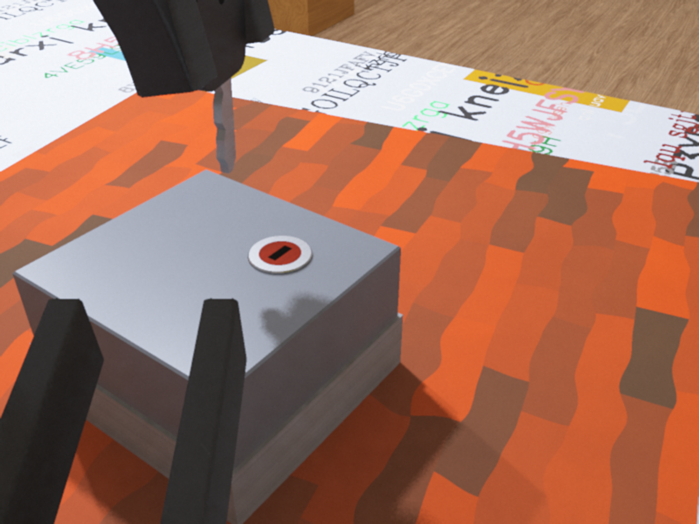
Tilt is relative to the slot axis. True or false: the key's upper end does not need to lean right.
true
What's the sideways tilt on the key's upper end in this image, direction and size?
Right, 2°
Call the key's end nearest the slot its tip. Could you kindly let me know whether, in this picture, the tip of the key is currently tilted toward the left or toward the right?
The tip is tilted toward the left.
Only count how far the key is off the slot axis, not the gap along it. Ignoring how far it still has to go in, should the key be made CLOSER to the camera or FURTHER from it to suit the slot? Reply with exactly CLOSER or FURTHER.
FURTHER
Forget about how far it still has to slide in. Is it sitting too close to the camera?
Yes
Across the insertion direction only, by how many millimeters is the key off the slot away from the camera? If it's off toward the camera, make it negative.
-4.8 mm
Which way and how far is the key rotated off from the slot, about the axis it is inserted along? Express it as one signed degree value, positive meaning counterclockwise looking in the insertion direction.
+20°
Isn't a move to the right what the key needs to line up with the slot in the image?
Yes
